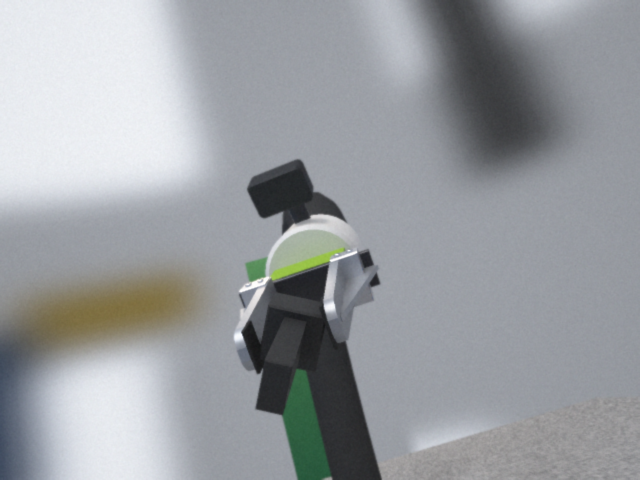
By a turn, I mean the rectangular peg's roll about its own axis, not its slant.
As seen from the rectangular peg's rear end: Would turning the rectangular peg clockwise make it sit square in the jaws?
yes
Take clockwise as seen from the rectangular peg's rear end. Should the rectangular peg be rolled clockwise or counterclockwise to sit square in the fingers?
clockwise
